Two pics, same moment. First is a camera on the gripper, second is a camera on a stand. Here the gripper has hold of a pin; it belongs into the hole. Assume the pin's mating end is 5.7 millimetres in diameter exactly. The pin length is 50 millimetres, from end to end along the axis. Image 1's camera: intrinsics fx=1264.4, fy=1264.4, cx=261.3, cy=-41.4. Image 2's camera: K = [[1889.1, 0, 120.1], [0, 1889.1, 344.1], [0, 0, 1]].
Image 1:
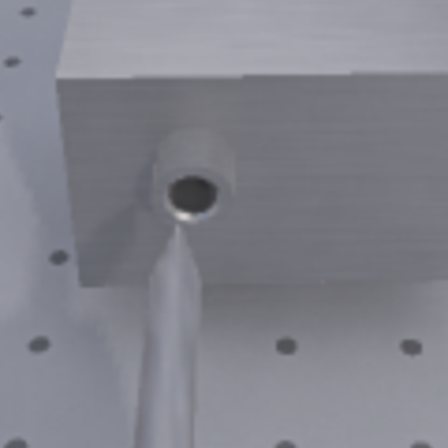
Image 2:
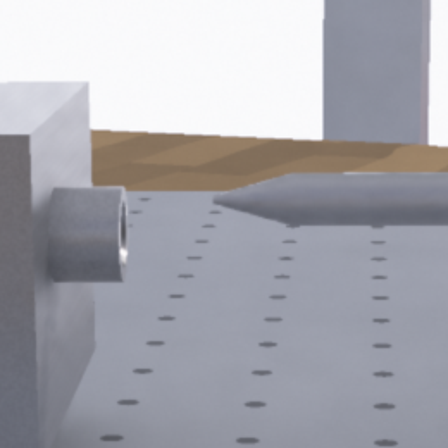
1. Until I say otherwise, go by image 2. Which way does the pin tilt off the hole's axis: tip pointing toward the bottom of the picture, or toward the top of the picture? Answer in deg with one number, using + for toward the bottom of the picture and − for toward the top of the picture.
0
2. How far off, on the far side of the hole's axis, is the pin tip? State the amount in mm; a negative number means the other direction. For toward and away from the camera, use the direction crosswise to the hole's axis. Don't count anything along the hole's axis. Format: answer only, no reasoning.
-2
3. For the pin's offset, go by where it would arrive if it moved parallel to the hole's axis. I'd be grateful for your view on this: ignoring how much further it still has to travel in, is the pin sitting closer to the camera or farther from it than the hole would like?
closer
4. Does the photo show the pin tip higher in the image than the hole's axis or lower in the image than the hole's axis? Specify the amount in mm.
Higher, 4 mm
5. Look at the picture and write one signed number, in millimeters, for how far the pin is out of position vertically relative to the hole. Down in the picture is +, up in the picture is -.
-4 mm
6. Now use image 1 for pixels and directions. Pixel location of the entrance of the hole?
(192, 198)
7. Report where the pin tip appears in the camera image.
(178, 228)
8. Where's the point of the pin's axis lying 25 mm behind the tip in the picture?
(166, 401)
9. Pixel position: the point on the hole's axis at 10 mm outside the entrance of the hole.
(189, 255)
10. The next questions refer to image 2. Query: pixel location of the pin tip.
(212, 199)
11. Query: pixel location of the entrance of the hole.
(123, 234)
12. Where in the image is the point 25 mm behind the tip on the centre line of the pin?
(446, 199)
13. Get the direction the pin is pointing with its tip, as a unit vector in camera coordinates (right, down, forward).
[-1.00, 0.00, 0.10]
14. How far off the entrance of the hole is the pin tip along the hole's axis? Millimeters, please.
10 mm
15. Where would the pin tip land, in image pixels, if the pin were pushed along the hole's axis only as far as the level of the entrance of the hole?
(122, 199)
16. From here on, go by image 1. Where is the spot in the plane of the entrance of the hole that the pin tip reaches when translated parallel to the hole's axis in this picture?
(182, 173)
